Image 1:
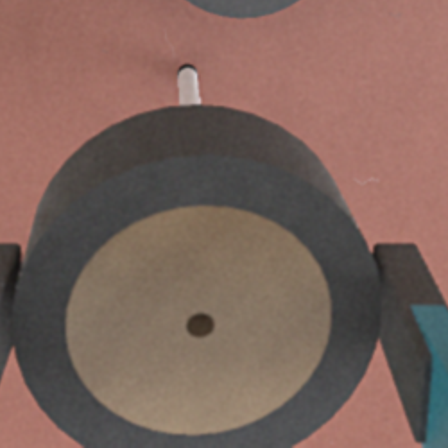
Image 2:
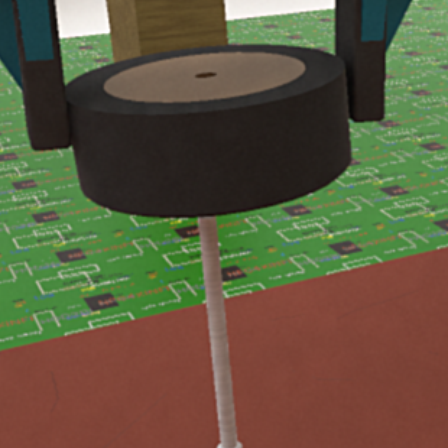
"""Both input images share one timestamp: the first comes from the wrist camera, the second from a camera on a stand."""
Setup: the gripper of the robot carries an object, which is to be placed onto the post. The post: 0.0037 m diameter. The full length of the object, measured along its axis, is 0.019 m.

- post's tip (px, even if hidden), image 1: (200, 248)
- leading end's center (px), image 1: (191, 251)
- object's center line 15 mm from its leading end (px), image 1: (198, 308)
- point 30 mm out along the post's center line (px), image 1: (208, 361)
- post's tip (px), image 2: (206, 215)
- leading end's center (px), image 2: (218, 170)
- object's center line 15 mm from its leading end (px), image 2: (208, 95)
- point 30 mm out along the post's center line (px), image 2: (192, 71)
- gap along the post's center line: 0.0118 m
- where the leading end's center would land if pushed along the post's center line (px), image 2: (223, 225)
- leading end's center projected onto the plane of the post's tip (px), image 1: (189, 215)

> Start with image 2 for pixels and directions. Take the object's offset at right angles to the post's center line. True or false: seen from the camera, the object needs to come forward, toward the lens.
False

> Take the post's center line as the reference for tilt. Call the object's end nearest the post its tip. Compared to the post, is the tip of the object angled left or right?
Right.

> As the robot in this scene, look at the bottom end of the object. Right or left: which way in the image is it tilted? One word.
right
